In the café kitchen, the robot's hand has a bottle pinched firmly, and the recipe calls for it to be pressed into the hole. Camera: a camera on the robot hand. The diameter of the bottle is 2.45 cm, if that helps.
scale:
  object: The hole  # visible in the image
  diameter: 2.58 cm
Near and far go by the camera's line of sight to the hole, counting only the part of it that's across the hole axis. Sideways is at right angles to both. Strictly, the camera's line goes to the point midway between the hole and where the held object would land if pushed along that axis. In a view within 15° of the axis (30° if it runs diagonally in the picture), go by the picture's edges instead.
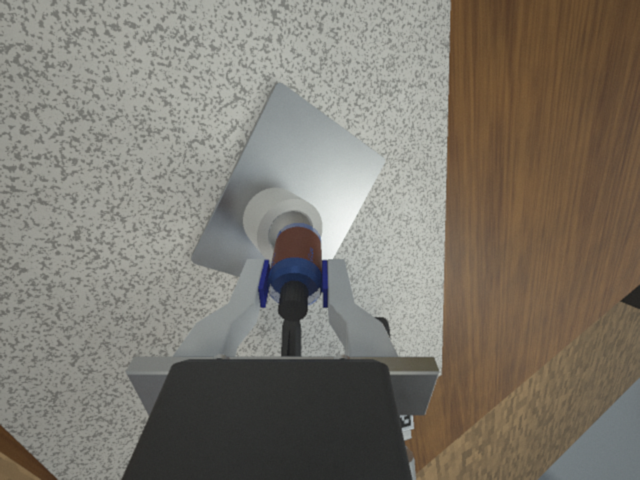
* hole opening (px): (291, 233)
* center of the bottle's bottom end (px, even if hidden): (299, 240)
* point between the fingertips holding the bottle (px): (296, 268)
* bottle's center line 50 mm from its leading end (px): (293, 306)
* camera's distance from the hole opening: 18.0 cm
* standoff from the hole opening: 8.7 mm
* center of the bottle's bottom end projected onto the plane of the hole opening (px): (292, 234)
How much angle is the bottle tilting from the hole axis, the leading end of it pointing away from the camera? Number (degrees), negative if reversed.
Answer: 12
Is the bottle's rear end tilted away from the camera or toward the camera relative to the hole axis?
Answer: toward
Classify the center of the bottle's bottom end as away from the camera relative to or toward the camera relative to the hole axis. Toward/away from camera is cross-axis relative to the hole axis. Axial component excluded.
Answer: away
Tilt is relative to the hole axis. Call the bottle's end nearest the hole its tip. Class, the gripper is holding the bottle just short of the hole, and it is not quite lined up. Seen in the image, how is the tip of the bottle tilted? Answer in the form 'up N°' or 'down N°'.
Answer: up 26°
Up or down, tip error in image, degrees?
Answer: Up 26°
